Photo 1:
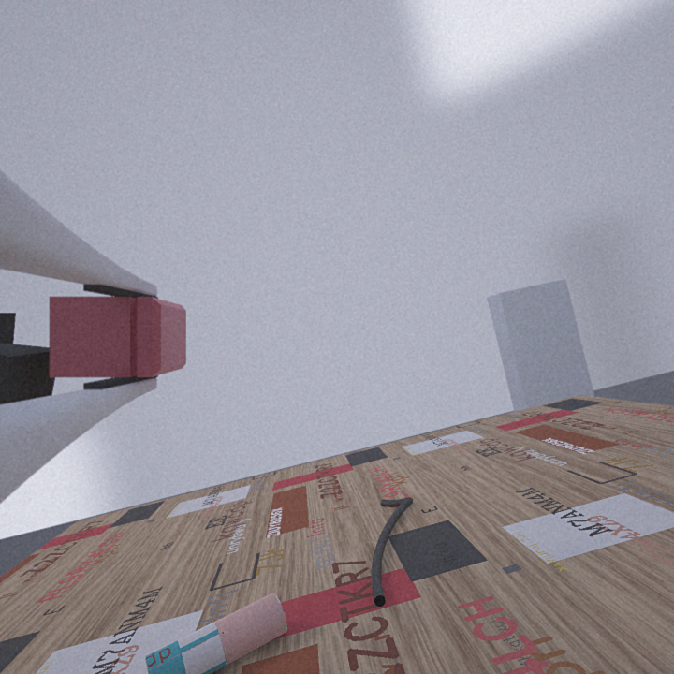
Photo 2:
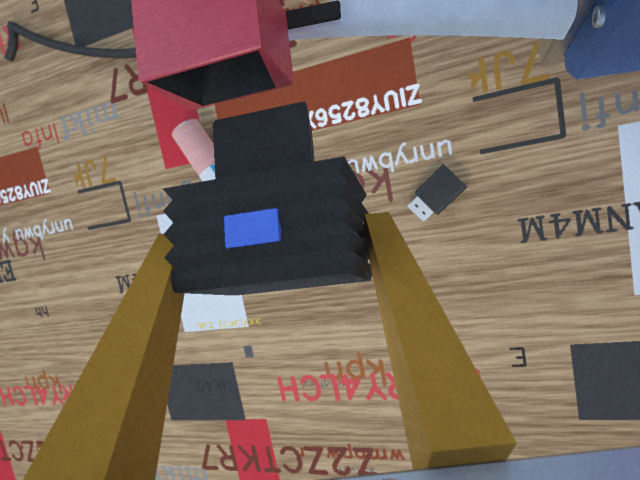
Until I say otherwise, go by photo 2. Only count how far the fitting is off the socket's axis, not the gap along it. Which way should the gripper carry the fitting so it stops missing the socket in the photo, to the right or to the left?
It should carry it to the left.
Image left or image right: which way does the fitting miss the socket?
Image right
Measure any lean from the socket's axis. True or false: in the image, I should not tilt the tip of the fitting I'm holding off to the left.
False
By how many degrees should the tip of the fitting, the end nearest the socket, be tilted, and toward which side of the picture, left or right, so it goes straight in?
2° to the left
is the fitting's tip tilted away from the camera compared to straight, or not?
yes
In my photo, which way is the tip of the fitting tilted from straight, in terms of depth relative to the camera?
Away from the camera
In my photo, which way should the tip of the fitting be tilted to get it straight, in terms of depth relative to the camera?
Toward the camera
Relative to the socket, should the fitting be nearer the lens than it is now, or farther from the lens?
Nearer
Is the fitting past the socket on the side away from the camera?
Yes
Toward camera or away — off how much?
8.6 mm away from the camera.
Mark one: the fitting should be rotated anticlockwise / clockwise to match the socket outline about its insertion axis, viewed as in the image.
anticlockwise
